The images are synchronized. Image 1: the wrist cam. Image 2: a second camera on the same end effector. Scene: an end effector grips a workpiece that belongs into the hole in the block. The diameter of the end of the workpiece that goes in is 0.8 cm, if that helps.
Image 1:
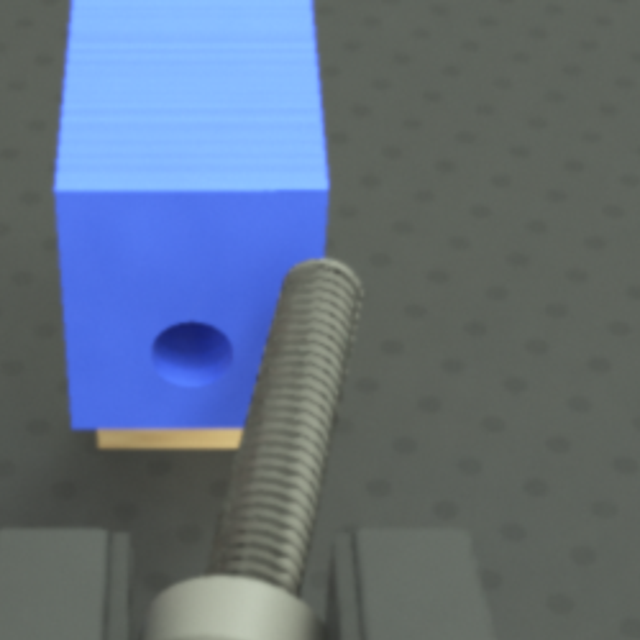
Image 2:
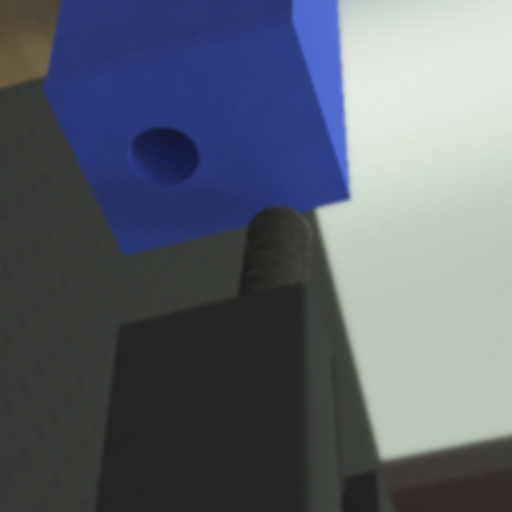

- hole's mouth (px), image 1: (191, 354)
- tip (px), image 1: (322, 290)
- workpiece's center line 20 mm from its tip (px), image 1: (289, 428)
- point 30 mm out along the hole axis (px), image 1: (191, 570)
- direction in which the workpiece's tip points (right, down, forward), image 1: [0.19, -0.72, 0.66]
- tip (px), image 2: (279, 233)
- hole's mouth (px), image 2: (163, 157)
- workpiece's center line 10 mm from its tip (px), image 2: (275, 274)
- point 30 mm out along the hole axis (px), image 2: (148, 330)
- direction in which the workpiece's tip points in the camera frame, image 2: [0.07, -0.59, 0.81]
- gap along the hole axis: 3 mm
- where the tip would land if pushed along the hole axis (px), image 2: (279, 216)
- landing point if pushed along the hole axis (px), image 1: (320, 269)

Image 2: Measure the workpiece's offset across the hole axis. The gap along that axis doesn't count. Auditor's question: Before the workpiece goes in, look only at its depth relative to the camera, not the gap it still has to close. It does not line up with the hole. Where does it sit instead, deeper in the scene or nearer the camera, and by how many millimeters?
Deeper in the scene, 8 mm

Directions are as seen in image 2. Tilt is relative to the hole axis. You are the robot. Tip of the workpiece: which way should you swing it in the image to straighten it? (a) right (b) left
b

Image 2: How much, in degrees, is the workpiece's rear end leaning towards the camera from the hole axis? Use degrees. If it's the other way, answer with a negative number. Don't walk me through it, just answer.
10

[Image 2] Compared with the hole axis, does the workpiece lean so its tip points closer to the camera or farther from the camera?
farther
